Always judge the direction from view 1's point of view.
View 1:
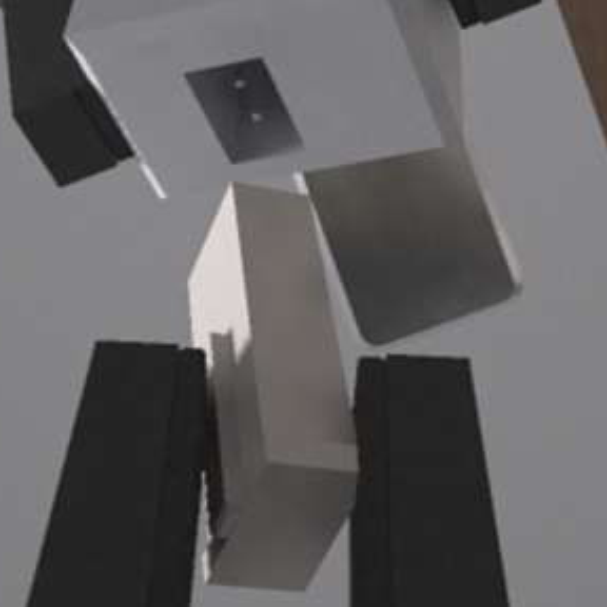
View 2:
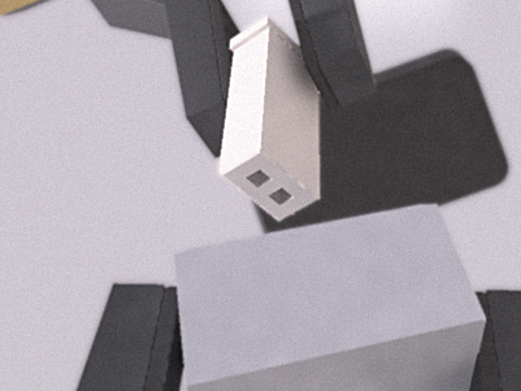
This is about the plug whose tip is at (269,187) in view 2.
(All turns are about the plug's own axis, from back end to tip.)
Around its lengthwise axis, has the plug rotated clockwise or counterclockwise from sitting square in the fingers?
clockwise

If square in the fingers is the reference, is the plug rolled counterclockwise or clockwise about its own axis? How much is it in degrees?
17.7° clockwise

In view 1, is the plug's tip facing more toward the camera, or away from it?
away
